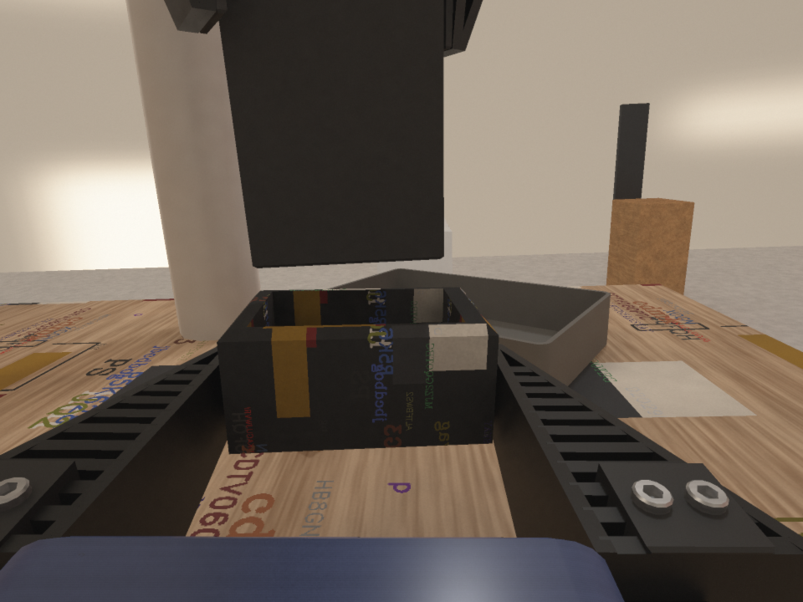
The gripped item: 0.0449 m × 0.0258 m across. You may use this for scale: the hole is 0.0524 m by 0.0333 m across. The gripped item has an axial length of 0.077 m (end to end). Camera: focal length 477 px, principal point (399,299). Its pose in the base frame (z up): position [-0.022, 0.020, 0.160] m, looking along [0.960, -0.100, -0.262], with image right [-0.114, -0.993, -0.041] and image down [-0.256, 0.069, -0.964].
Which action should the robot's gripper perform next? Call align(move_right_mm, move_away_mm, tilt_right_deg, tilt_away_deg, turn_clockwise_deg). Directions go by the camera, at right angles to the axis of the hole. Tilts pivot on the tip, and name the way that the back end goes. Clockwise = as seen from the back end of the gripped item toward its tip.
align(1.7, 1.7, 2, 3, 0)

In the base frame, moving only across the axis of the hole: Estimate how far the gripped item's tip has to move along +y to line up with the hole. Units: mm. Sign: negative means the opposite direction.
-1.8

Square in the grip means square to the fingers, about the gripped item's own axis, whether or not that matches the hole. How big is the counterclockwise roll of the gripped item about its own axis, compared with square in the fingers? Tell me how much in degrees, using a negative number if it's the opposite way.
-27

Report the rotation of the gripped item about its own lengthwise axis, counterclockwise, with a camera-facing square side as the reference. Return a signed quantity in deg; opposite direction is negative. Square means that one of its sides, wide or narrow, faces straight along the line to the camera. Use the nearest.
-2

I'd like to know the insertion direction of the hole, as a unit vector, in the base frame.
[0.01, 0.04, -1.00]

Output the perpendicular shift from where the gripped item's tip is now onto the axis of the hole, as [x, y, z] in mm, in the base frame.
[1.7, -1.8, -0.1]

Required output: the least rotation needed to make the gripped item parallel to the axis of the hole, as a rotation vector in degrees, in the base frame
[2, 3, 0]

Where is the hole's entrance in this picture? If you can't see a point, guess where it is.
(358,305)

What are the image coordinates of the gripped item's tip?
(350,251)

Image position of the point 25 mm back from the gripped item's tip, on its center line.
(344,152)

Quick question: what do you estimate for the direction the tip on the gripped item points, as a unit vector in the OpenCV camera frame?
[0.03, 0.94, 0.33]

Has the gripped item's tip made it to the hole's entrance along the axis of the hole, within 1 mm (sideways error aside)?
No

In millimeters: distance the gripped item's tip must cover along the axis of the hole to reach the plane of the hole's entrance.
15.1 mm

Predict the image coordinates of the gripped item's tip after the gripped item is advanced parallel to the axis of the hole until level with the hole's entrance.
(352,307)

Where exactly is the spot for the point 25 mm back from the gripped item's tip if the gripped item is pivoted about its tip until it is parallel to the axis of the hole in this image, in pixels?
(348,151)
